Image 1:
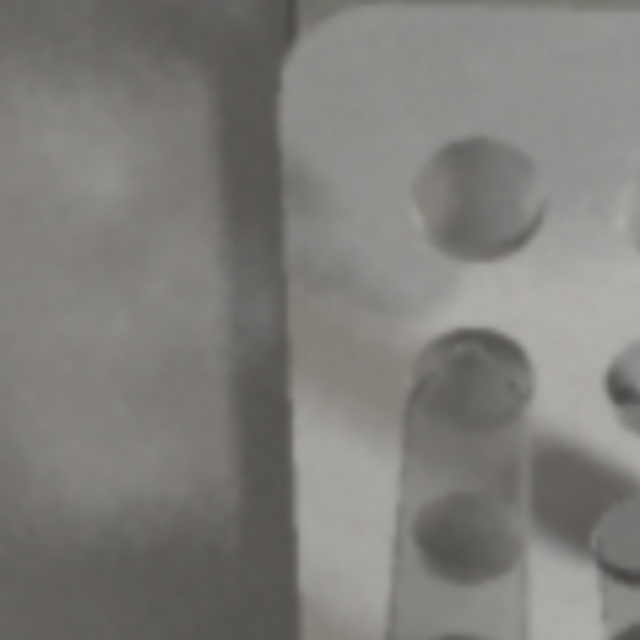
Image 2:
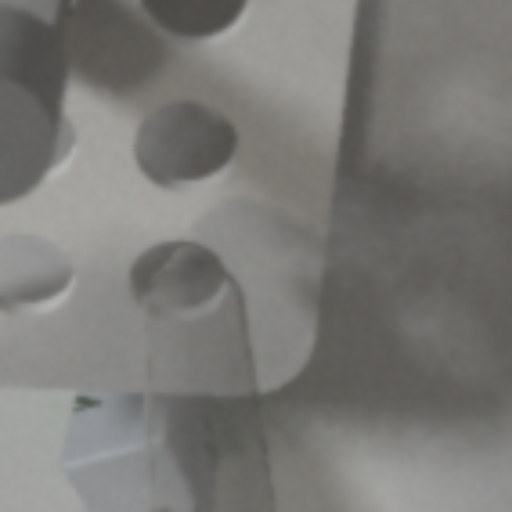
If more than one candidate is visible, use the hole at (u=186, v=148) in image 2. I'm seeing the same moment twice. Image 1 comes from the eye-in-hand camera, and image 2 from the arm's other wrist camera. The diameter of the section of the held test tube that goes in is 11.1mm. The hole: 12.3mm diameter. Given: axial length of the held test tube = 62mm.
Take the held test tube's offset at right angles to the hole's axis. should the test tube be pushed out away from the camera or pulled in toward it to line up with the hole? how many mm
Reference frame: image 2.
pulled in toward the camera, 8.9 mm
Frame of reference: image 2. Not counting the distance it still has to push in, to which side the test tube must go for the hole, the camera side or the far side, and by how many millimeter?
To the camera side, 8.9 mm.
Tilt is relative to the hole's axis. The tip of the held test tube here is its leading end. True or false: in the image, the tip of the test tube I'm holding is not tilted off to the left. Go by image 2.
False
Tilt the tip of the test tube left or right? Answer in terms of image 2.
Right
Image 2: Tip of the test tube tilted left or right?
Left
